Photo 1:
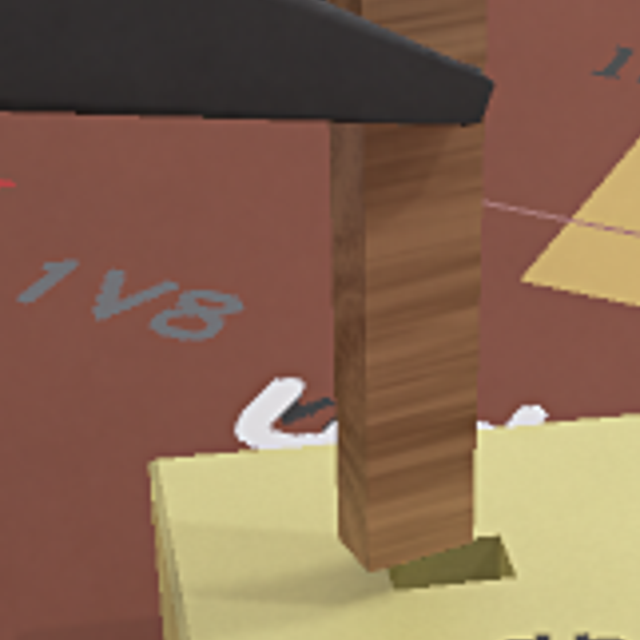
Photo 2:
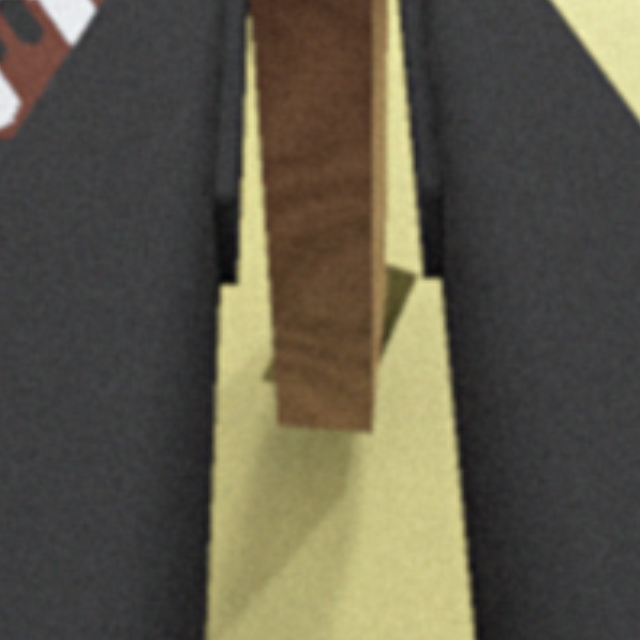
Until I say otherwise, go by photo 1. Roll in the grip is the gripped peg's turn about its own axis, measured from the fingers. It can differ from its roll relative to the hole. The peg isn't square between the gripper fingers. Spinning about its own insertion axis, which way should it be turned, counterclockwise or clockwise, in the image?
counterclockwise
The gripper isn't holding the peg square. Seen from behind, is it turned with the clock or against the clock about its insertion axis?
It's turned with the clock.
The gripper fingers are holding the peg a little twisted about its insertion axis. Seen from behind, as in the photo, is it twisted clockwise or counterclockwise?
Clockwise
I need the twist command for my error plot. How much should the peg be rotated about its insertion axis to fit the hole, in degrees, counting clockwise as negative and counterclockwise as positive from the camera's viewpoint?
-17°
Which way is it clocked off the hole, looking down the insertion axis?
Counterclockwise
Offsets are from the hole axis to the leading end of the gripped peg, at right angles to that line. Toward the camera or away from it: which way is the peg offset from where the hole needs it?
Toward
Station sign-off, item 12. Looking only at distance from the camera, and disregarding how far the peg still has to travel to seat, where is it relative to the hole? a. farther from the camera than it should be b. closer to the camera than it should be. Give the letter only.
b
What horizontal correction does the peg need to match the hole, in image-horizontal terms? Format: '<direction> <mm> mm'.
right 4 mm
